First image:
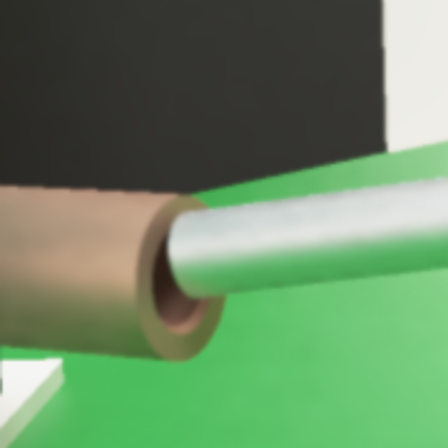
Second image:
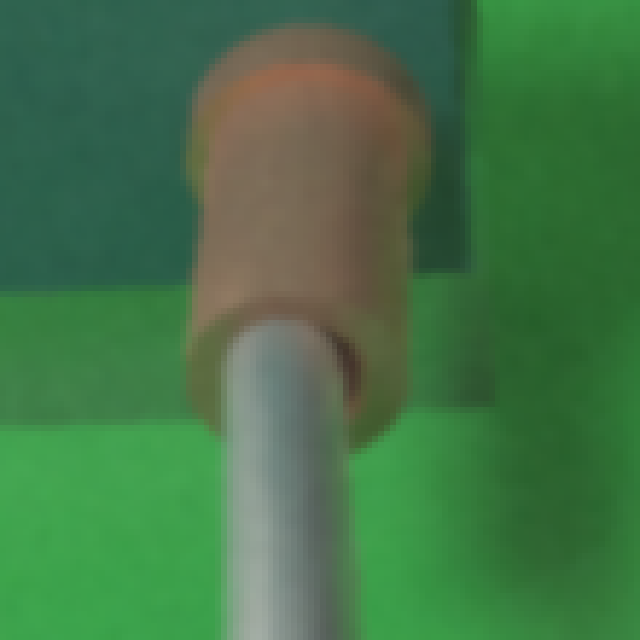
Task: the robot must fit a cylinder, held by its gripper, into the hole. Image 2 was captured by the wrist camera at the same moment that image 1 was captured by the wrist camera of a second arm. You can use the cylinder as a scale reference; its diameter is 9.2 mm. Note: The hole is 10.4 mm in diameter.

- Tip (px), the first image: (192, 255)
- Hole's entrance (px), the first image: (183, 279)
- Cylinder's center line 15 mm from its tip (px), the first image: (314, 239)
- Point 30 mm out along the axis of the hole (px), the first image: (426, 295)
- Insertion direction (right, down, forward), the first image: [-0.88, -0.09, 0.47]
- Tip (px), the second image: (282, 370)
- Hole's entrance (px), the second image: (297, 381)
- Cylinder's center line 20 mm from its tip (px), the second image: (289, 514)
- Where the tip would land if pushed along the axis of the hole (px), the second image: (283, 354)
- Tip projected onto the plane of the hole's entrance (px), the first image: (177, 254)

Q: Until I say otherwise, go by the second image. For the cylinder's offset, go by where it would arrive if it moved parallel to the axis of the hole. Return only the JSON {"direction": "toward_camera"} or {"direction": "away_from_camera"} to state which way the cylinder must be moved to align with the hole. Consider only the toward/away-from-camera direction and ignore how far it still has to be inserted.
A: {"direction": "away_from_camera"}

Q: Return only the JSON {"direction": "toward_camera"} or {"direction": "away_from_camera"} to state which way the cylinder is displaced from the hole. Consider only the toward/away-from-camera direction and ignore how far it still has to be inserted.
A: {"direction": "toward_camera"}

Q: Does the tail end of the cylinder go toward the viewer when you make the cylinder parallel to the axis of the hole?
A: No

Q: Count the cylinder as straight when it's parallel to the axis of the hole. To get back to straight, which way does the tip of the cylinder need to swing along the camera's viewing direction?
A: Toward the camera

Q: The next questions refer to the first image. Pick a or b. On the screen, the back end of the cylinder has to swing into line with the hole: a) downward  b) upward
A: a

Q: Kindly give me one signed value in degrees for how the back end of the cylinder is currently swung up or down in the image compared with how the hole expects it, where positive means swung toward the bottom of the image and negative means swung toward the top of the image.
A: -9.2°
